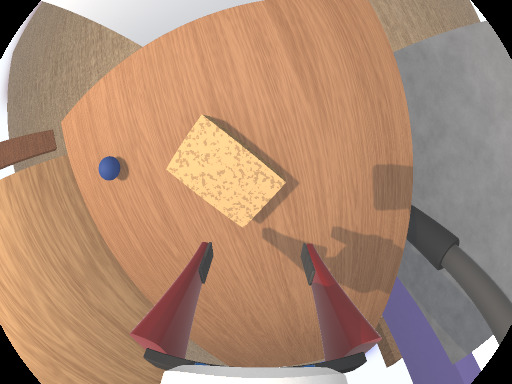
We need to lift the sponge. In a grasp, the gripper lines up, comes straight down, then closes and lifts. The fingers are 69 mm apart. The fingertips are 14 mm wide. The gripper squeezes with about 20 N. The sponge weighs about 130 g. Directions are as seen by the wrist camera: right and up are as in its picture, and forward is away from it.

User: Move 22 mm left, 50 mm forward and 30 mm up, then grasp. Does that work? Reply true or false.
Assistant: false
